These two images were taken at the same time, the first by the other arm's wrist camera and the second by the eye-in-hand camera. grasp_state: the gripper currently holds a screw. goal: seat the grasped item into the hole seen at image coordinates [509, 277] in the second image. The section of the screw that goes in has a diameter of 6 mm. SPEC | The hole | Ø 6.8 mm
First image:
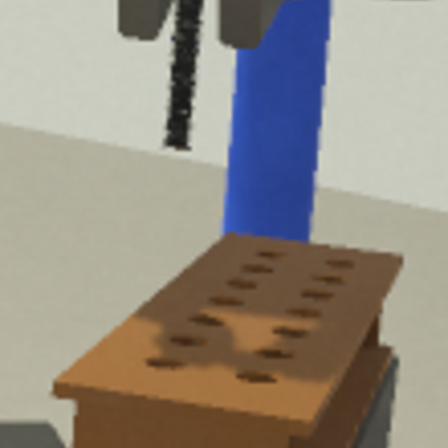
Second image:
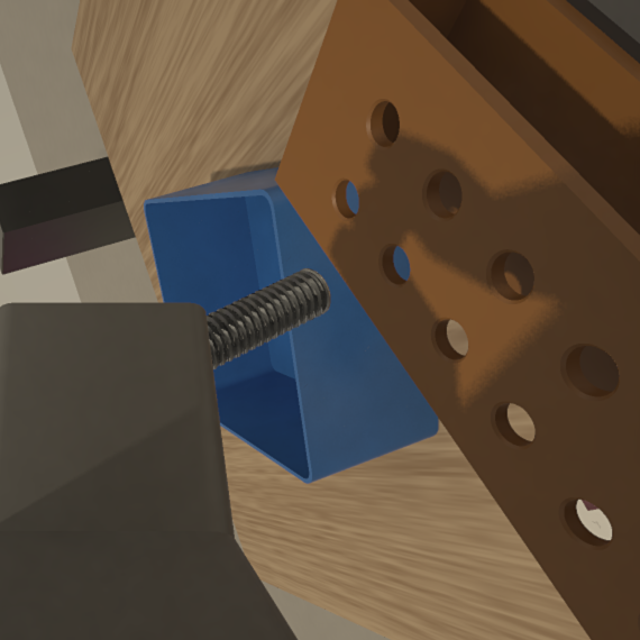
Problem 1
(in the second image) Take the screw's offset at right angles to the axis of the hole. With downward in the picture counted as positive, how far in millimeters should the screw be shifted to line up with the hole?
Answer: +6.0 mm

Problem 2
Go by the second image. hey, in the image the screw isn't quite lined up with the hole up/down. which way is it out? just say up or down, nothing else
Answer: up

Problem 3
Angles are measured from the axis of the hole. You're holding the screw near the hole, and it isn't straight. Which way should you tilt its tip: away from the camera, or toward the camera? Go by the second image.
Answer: toward

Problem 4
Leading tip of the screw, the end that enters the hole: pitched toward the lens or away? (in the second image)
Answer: Away

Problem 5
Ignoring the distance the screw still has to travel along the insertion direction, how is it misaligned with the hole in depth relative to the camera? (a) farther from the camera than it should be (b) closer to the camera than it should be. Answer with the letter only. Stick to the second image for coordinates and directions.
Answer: b

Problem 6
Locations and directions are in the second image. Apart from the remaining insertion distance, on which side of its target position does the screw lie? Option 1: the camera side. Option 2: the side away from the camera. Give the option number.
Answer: 1

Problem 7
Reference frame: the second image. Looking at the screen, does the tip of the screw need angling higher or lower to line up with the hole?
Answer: Lower

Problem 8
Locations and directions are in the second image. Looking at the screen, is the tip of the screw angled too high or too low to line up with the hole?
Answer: Too high
